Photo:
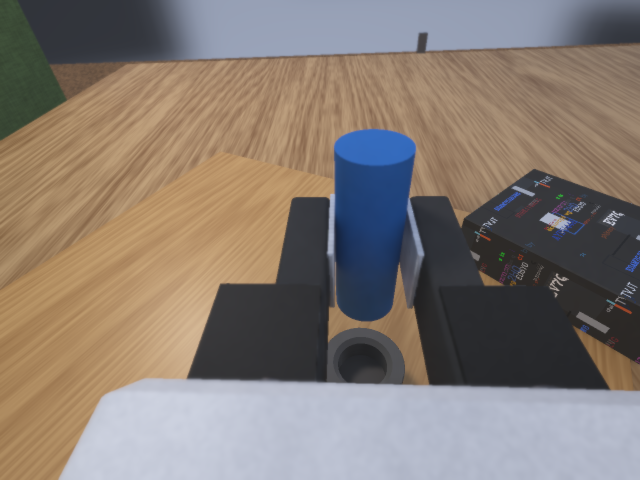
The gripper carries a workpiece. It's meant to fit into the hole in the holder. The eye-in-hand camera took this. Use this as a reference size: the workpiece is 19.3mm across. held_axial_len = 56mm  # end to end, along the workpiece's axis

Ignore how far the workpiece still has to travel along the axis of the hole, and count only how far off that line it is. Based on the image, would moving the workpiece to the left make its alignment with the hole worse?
Yes

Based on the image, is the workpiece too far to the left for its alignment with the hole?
Yes

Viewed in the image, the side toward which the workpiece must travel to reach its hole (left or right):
Right

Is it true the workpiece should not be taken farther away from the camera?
Yes

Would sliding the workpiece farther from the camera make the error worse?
Yes
